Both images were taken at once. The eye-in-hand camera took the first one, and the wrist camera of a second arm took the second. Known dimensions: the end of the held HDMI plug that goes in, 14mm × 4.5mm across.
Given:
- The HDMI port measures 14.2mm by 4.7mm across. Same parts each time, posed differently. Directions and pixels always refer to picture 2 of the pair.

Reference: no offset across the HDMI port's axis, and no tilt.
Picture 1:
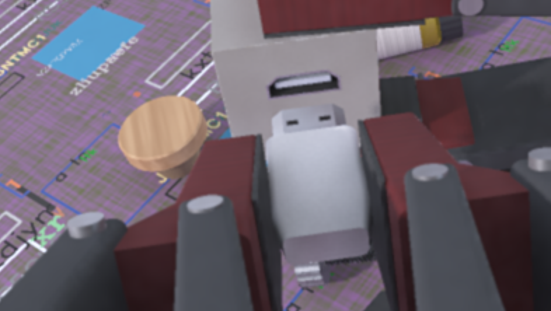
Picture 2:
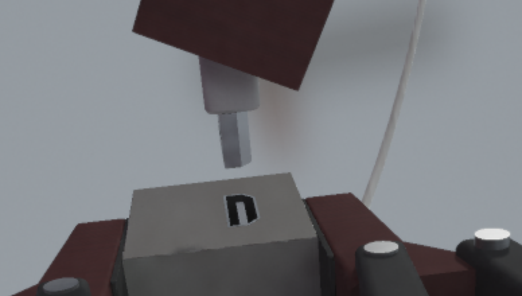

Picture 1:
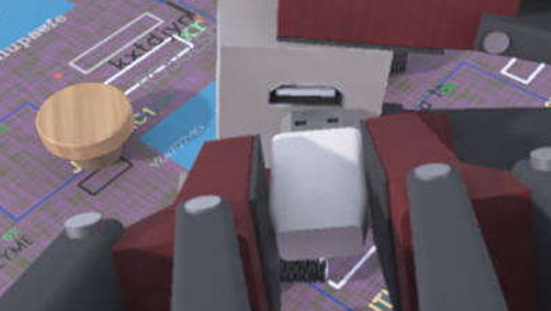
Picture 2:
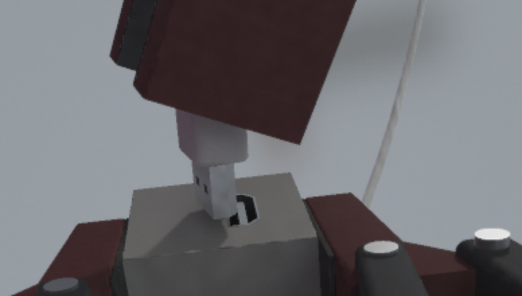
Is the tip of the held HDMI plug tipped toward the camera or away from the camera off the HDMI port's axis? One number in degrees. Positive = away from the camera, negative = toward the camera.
-5.3
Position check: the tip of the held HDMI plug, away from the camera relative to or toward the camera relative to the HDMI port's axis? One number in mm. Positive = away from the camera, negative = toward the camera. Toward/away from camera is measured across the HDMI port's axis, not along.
-3
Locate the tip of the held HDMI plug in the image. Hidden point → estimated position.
(216,208)
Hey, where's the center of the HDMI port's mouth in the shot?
(241,209)
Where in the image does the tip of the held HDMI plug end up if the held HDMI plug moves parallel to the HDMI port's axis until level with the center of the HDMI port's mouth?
(218,217)
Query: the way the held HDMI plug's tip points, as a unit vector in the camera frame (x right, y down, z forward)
[0.06, 0.92, 0.38]
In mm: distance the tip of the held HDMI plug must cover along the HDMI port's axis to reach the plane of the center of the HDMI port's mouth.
2 mm

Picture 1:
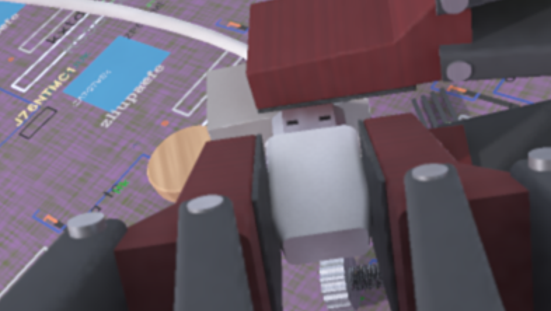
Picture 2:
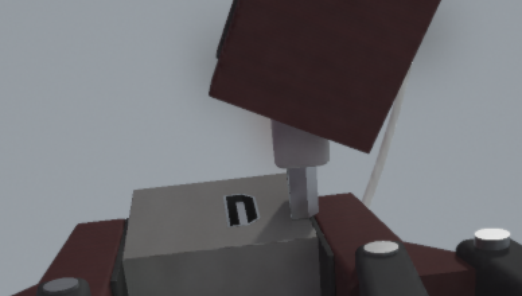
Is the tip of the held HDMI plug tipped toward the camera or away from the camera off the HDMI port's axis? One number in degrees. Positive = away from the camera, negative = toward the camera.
0.0
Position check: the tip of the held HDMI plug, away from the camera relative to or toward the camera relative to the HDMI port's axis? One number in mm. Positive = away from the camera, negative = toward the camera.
-2
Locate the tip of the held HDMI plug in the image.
(303,204)
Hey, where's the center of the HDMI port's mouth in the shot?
(241,209)
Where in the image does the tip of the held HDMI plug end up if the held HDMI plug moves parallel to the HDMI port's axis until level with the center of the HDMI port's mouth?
(303,209)
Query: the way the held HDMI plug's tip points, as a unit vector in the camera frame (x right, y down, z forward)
[0.08, 0.88, 0.46]
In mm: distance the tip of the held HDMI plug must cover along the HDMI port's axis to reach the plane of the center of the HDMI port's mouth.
1 mm

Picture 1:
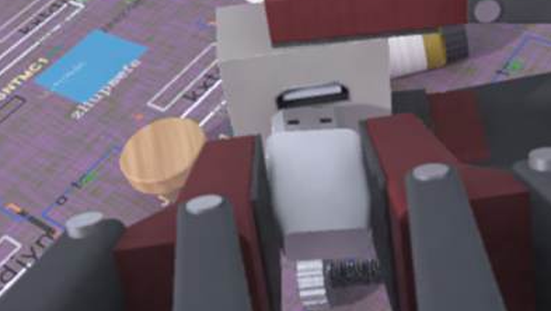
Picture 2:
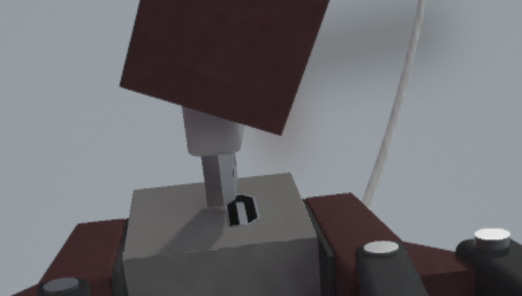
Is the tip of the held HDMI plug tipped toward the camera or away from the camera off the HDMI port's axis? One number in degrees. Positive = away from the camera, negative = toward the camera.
0.0
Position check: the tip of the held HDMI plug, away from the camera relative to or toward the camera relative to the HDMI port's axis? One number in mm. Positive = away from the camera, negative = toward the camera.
1
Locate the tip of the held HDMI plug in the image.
(224,191)
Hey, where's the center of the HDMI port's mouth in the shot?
(241,209)
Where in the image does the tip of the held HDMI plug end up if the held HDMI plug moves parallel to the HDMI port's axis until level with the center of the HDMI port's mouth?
(225,207)
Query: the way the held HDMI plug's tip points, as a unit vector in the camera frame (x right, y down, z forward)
[0.09, 0.88, 0.46]
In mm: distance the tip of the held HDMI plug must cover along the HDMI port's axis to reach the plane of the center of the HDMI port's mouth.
3 mm

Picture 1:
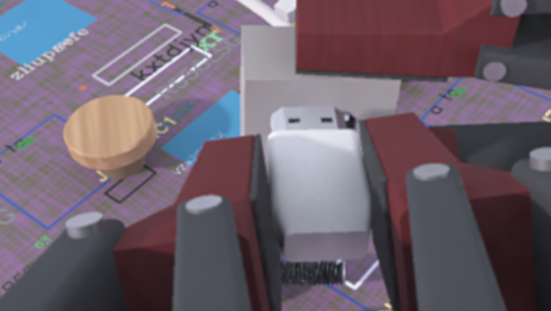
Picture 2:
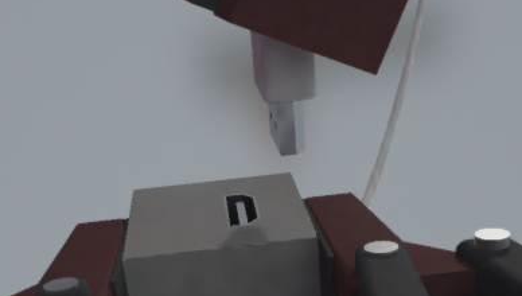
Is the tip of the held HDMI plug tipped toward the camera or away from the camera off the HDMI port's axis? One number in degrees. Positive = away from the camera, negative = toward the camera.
0.0
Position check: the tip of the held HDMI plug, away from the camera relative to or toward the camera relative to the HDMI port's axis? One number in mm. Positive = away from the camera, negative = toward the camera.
5
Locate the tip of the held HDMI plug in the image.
(287,143)
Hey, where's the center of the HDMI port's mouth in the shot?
(241,209)
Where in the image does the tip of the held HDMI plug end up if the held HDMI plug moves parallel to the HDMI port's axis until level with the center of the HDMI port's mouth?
(291,193)
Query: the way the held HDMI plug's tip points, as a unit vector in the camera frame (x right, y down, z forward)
[0.08, 0.88, 0.46]
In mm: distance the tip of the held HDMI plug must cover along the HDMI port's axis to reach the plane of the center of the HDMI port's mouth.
9 mm

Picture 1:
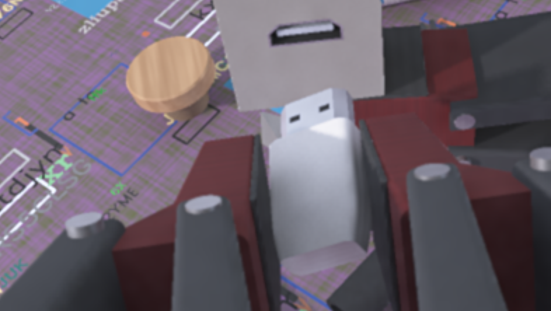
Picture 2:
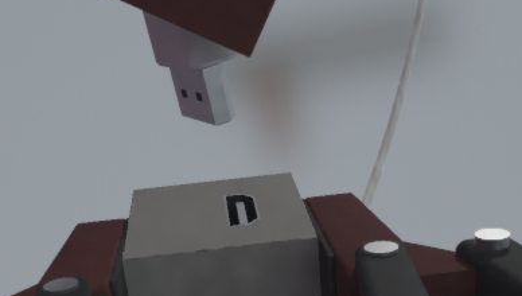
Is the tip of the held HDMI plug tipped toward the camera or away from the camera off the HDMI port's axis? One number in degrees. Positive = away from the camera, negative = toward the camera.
-1.8
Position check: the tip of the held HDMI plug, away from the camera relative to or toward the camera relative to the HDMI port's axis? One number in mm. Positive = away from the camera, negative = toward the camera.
0
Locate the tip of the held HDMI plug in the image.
(210,117)
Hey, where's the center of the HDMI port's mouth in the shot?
(241,209)
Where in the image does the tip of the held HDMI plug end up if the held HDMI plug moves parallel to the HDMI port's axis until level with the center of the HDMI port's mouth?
(221,211)
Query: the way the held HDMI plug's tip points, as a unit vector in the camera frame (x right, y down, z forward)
[0.21, 0.87, 0.44]
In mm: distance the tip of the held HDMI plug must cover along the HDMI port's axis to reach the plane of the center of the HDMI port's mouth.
16 mm
